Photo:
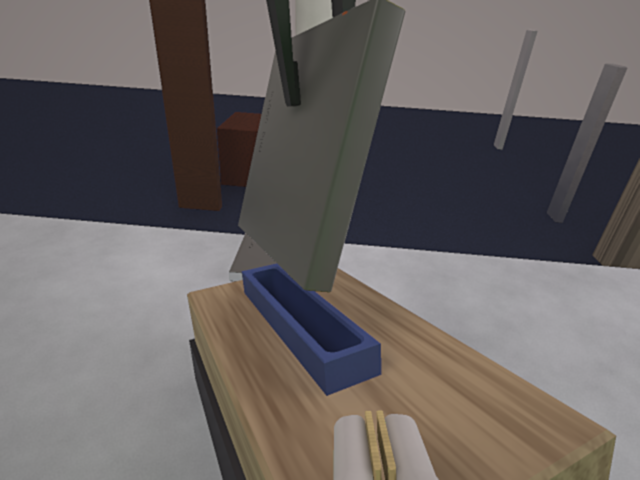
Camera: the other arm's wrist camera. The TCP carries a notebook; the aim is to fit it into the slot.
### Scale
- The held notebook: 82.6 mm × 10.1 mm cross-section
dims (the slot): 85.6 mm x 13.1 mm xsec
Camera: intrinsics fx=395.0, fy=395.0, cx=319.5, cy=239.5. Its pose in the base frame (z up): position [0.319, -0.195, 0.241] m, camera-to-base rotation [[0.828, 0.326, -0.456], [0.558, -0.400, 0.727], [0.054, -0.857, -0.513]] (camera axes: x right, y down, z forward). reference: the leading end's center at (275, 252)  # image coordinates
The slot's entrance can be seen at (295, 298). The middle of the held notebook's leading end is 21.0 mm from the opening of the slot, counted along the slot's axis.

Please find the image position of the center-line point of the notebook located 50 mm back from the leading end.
(304, 125)

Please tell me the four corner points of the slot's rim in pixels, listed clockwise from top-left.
(250, 271), (275, 266), (364, 340), (329, 352)

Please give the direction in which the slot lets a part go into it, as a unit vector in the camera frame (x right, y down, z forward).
[0.07, 0.96, 0.28]

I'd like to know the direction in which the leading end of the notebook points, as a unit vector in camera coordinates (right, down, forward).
[-0.24, 0.95, 0.18]

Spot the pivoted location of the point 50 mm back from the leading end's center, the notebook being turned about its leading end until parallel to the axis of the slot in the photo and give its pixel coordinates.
(260, 120)

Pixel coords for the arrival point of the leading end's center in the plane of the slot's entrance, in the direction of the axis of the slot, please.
(280, 300)

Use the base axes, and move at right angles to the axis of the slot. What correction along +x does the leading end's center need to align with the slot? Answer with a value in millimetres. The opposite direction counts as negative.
5

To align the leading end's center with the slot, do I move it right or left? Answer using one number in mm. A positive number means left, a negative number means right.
-6

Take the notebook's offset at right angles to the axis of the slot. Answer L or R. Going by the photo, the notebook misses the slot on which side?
L

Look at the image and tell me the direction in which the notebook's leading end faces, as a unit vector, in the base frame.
[0.03, -0.39, -0.92]

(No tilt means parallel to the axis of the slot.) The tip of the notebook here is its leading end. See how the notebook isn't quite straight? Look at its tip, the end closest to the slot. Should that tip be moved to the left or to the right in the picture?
Right

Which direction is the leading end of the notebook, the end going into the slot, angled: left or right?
left

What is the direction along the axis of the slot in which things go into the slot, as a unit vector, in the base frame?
[0.24, -0.14, -0.96]

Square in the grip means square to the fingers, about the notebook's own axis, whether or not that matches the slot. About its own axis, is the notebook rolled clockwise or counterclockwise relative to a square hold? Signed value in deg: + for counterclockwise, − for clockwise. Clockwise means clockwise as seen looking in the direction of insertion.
5

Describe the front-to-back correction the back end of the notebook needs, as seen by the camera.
Leaning toward the camera

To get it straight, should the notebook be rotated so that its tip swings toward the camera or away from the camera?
Away from the camera
